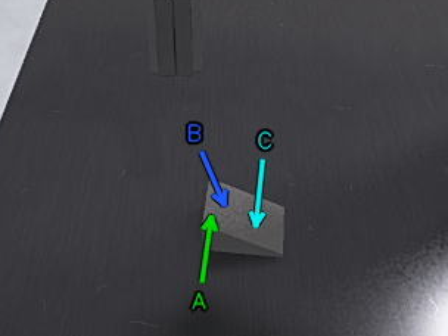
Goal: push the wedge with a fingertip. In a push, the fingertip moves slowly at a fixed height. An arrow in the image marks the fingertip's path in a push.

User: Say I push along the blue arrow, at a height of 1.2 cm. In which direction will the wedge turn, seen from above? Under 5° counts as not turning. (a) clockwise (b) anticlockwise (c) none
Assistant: b
